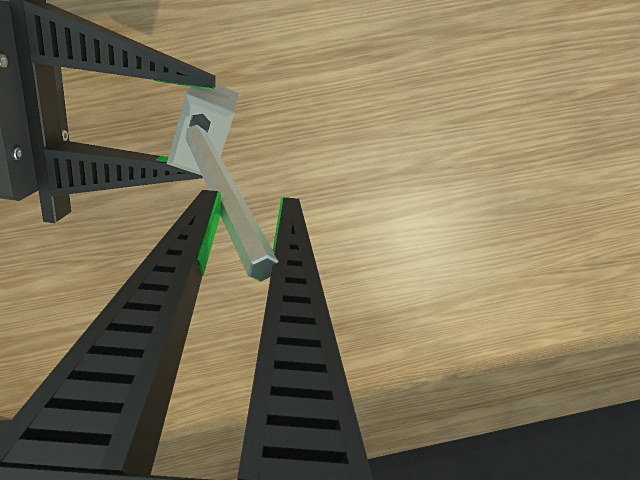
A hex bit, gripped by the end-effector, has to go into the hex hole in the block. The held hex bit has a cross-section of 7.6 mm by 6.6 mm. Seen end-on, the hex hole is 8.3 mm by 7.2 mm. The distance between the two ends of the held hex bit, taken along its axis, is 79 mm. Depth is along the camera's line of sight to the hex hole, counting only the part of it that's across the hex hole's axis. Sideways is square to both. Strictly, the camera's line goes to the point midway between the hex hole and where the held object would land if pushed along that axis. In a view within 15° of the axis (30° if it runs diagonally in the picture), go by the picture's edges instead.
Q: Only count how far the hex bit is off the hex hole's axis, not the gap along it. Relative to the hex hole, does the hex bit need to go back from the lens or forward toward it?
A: Forward toward the lens, 1 mm.

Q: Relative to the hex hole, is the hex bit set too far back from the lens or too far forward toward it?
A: Too far back from the lens, 1 mm.

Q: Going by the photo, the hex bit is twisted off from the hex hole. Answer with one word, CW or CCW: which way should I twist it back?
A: CW

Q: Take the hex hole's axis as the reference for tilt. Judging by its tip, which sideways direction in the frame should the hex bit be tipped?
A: Right

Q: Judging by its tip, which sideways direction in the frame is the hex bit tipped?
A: Left
